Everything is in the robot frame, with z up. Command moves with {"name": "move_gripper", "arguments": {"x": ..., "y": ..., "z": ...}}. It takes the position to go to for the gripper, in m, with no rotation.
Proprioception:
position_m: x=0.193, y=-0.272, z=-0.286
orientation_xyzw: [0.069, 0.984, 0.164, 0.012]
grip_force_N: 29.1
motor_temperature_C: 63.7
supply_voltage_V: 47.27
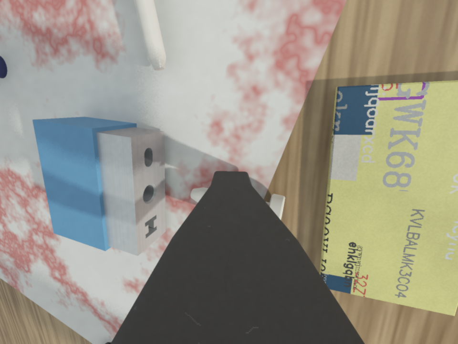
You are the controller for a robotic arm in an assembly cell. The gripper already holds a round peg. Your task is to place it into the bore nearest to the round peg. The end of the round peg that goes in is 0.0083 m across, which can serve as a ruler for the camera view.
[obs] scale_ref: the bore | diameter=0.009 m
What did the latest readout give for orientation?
[0.069, 0.984, 0.164, 0.012]
